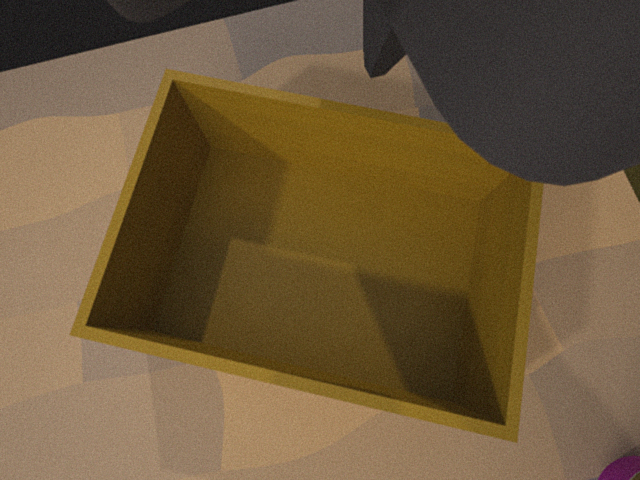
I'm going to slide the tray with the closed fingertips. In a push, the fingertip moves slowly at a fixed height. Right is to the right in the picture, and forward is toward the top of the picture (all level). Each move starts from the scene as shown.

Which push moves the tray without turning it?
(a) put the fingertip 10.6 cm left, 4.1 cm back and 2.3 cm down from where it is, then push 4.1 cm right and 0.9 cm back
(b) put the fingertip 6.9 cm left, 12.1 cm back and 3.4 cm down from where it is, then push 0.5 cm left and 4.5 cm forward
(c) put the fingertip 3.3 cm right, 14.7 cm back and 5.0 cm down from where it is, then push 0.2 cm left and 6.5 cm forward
(a)

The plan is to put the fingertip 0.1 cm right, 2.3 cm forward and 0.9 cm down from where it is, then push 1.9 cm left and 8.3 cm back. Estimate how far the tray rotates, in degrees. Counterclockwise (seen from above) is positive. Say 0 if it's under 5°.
0

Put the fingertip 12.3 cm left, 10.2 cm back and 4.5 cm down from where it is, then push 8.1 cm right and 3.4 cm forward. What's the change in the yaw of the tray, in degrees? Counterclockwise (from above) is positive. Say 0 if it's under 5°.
0

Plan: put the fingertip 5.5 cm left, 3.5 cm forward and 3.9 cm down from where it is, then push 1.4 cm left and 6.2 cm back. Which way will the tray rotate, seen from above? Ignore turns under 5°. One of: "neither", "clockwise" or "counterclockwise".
counterclockwise

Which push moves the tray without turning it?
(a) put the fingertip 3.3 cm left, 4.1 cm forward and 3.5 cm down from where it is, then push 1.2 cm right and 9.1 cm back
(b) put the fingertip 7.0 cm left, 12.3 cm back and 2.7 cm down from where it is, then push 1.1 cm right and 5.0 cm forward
(a)
